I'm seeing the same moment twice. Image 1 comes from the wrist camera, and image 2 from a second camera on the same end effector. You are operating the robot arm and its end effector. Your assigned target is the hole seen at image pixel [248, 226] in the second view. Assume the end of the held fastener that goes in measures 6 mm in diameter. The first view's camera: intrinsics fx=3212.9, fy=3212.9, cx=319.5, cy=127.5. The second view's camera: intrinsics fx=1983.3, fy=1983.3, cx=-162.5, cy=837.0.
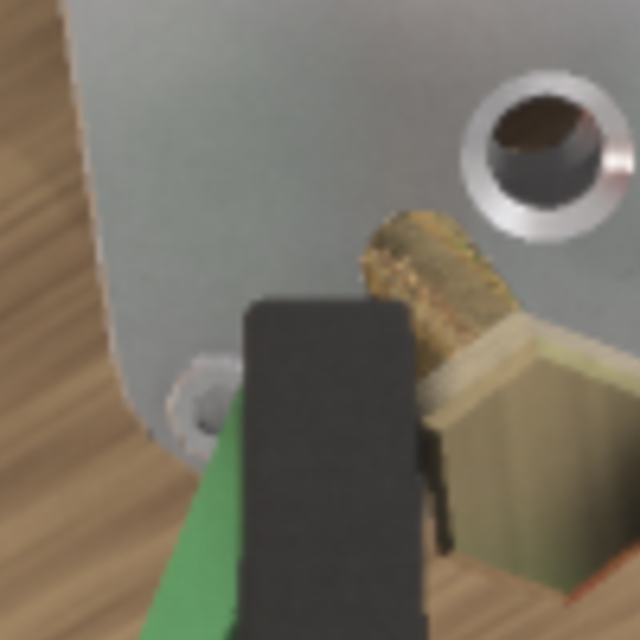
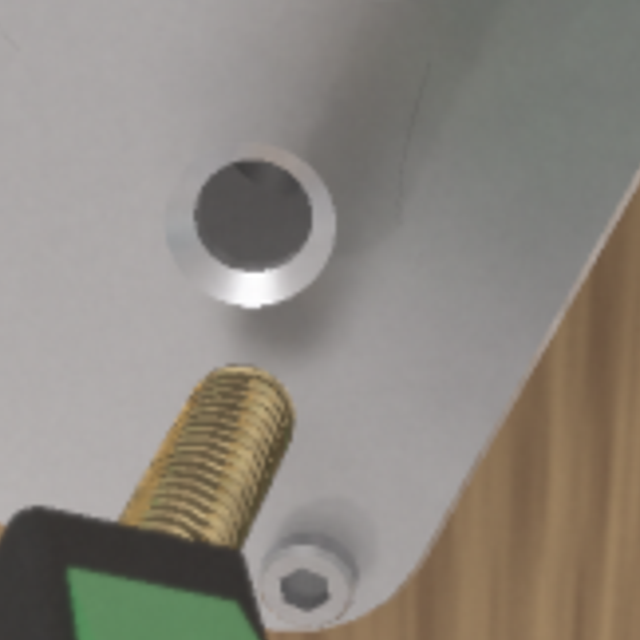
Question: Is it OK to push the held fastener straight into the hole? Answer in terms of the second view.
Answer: No. Swing the held fastener's tail end 2.4° to the right and 5.8° away from the viewer, pivoting on its tip. Move the held fastener 3.6 mm to the left and 7.3 mm toward the viewer. Then slide it straight in.
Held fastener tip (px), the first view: (418, 265)
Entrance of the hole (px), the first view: (547, 157)
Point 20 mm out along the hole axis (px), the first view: (577, 250)
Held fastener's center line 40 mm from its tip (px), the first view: (546, 465)
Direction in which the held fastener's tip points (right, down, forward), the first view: [-0.09, -0.15, 0.98]
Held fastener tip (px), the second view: (241, 415)
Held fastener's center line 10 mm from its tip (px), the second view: (200, 495)
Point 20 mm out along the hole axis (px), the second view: (160, 416)
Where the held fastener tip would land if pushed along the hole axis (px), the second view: (260, 367)
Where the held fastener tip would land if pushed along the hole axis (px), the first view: (415, 240)
